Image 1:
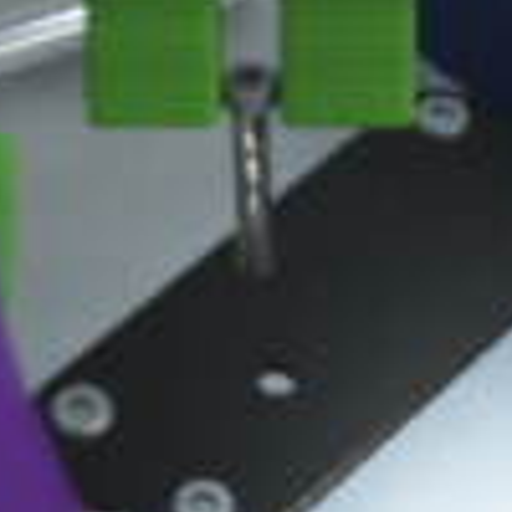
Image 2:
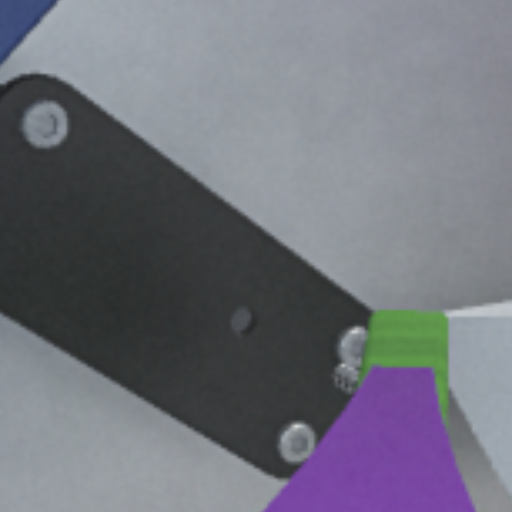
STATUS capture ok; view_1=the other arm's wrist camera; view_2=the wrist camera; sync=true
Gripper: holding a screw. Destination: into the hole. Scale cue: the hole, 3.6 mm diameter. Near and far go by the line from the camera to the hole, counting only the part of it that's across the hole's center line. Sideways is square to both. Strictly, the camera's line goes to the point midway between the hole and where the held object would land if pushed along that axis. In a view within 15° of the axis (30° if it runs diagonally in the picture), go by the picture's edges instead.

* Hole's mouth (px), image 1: (276, 377)
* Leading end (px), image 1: (255, 262)
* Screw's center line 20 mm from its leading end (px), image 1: (249, 79)
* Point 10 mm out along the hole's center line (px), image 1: (283, 307)
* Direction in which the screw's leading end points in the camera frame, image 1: [0.10, 0.73, 0.68]
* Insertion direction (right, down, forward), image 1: [0.03, 0.66, 0.75]
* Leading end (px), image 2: (344, 374)
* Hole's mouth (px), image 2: (244, 321)
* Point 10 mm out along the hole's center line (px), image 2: (280, 338)
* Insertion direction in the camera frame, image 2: [-0.55, -0.22, 0.80]
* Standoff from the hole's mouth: 19.5 mm
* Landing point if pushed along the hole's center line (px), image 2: (268, 338)
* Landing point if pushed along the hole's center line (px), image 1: (244, 403)
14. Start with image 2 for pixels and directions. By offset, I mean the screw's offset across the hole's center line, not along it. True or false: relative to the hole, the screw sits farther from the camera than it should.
True
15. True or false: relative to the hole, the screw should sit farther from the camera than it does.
False
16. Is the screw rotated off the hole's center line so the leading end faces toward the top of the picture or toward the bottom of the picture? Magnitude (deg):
Can't tell exactly from this view: probably between 11° up and 18° down. A closer look or another angle would help.
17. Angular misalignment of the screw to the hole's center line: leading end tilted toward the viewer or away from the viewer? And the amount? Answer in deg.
Hard to tell from this view: probably between 16° toward and 17° away. A closer look or another angle would help.
